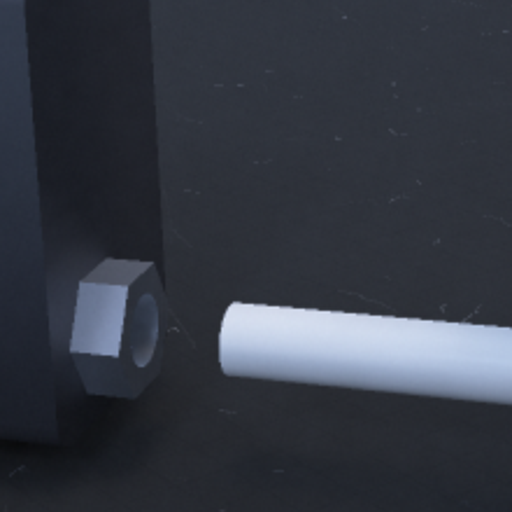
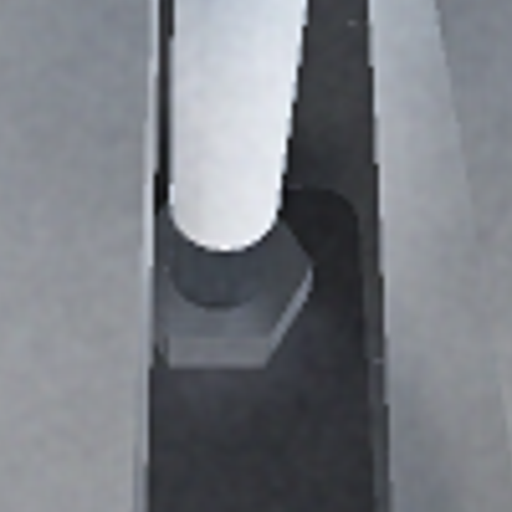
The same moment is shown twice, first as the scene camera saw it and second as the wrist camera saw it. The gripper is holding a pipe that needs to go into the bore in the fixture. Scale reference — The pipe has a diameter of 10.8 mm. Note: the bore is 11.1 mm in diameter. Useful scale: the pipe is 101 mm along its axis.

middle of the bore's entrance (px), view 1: (144, 330)
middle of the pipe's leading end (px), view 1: (231, 339)
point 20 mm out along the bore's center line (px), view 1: (271, 342)
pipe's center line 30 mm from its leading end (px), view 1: (430, 358)
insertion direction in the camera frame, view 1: [-0.93, -0.08, 0.35]
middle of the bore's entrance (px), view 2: (218, 264)
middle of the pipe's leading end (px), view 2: (223, 202)
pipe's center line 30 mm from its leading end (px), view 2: (237, 28)
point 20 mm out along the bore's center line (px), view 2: (225, 173)
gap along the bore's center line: 14 mm
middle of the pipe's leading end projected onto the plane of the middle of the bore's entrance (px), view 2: (219, 264)
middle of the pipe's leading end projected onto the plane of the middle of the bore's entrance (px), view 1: (144, 330)
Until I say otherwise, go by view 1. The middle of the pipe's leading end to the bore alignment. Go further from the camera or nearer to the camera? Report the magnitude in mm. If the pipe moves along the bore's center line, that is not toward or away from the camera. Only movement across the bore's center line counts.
0 mm
